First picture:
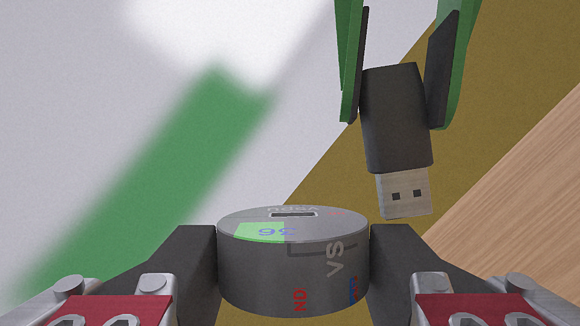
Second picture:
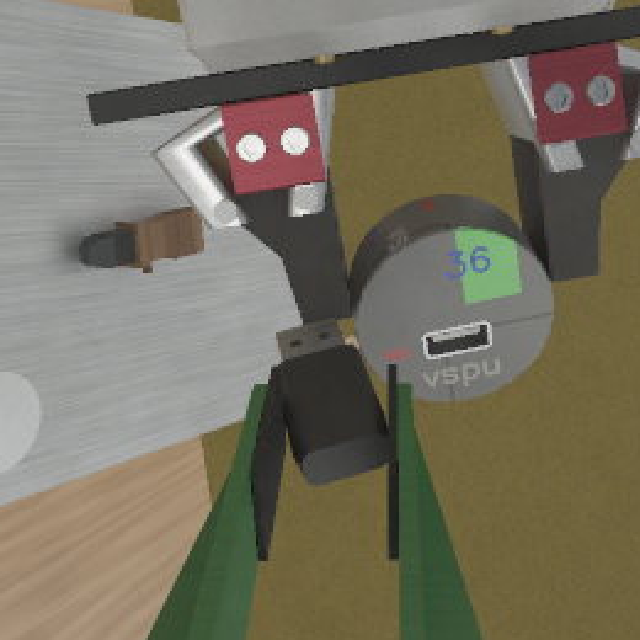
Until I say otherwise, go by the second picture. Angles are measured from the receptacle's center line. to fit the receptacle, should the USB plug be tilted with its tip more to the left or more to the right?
right
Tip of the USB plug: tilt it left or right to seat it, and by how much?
Right by 8°
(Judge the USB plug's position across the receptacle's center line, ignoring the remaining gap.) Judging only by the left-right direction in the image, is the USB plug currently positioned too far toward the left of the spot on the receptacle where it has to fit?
Yes
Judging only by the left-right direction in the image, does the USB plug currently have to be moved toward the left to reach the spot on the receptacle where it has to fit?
No
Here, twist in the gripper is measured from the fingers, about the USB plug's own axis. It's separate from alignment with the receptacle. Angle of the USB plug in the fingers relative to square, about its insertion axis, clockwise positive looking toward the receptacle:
-8°
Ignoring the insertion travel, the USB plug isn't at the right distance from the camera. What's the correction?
Move it farther from the camera.
